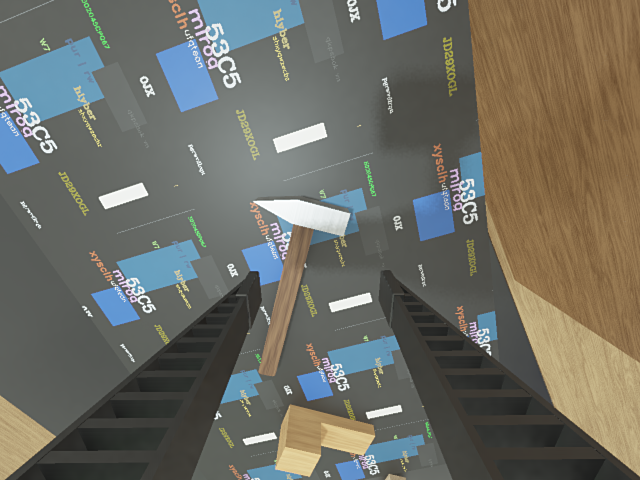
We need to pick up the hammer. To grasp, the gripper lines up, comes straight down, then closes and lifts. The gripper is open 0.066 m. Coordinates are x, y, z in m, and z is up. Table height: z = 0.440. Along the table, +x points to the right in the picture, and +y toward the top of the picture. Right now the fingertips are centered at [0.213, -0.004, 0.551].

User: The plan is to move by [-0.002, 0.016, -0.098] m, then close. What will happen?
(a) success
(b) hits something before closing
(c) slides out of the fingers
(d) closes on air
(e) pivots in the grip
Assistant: b

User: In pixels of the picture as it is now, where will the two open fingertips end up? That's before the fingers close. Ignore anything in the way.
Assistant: [280, 216] and [353, 215]

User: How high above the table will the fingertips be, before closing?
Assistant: 0.013 m
